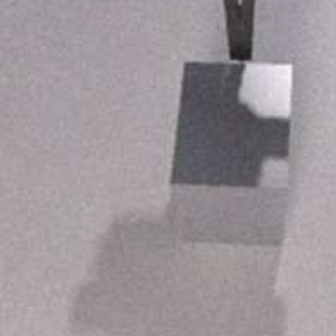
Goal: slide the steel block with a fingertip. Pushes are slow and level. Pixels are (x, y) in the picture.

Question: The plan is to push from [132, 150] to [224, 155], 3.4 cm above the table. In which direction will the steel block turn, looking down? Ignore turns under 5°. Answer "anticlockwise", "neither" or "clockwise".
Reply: neither
